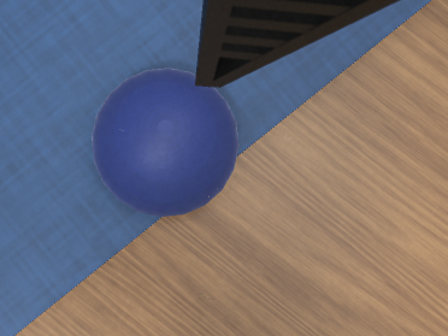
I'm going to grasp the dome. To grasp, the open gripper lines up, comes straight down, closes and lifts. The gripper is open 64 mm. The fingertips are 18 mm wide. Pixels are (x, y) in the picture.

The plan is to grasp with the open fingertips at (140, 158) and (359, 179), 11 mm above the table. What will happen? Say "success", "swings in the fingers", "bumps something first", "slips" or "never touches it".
bumps something first
